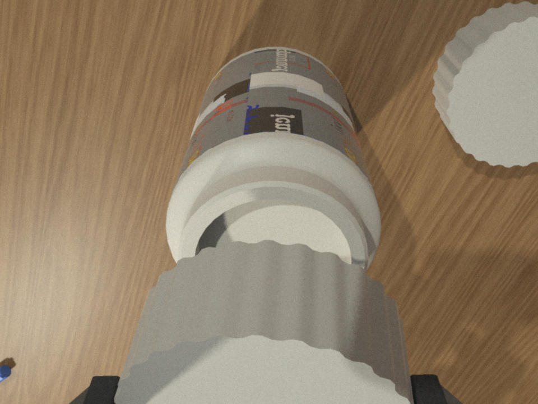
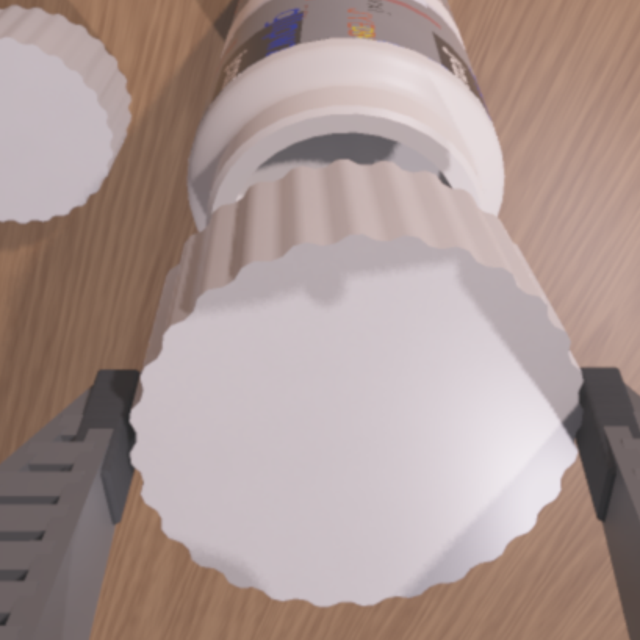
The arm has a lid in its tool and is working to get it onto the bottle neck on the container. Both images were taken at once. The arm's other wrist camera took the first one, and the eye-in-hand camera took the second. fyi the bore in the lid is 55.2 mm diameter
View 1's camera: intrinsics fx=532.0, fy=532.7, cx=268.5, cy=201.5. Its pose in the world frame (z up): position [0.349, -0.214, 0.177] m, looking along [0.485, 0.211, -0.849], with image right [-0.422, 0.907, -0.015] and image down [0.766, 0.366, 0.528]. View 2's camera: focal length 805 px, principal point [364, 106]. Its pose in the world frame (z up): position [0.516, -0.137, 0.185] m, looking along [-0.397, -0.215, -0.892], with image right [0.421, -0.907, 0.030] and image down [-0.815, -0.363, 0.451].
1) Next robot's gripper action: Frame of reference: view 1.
Tilt the lid's rear end 4 degrees right and 8 degrees towards the camera, pivoting on its leading end. Shift the lid 1 mm away from the camera. Then slide it straight on.
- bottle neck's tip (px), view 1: [272, 265]
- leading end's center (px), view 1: [271, 333]
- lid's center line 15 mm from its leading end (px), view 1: [266, 390]
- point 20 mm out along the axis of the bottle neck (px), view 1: [272, 316]
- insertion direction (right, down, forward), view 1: [0.02, -0.53, 0.85]
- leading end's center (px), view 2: [349, 334]
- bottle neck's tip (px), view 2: [347, 234]
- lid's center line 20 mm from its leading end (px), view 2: [360, 420]
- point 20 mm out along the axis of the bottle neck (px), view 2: [348, 305]
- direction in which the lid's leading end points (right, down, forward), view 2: [-0.10, -0.33, 0.94]
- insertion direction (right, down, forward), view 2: [-0.03, -0.45, 0.89]
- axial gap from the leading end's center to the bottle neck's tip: 26 mm
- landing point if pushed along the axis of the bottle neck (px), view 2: [347, 236]
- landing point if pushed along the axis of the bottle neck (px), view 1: [272, 264]
